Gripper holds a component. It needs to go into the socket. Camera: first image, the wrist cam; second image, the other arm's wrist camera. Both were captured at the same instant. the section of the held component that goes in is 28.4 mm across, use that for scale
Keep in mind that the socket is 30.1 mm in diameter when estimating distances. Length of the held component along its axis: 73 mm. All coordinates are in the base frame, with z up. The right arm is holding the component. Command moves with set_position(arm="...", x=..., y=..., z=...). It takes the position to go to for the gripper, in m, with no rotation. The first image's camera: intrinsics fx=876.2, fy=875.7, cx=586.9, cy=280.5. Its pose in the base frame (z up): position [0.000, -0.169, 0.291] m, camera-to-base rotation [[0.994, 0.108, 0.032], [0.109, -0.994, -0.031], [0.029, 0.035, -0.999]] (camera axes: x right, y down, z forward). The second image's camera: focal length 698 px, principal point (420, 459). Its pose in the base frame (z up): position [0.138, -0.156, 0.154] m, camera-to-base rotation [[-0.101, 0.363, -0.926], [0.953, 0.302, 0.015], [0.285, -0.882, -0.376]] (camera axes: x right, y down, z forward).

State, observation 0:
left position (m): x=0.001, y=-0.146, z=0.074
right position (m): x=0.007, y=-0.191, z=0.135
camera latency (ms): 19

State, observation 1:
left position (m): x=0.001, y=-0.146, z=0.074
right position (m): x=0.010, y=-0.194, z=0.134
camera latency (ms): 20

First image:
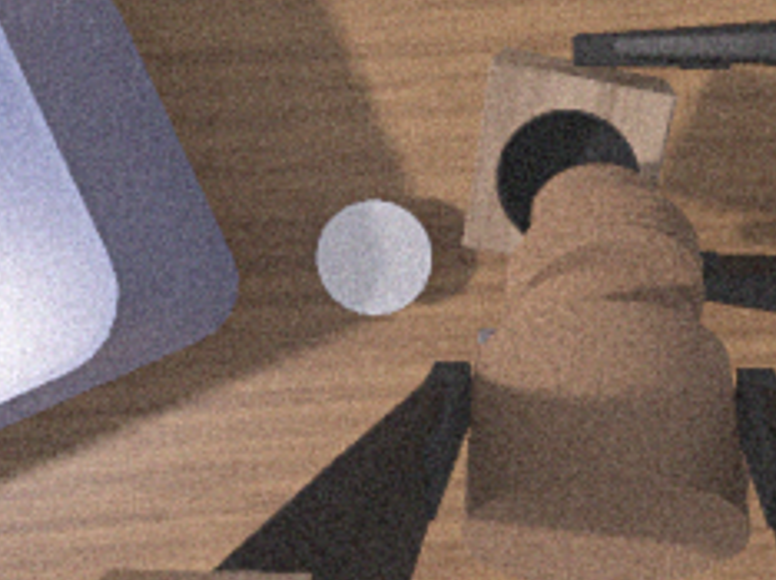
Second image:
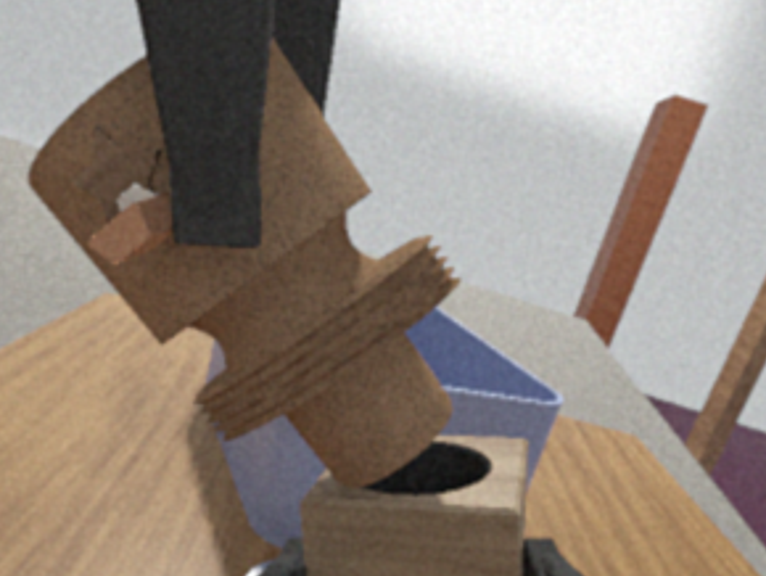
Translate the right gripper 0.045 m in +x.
set_position(arm="right", x=0.055, y=-0.194, z=0.134)
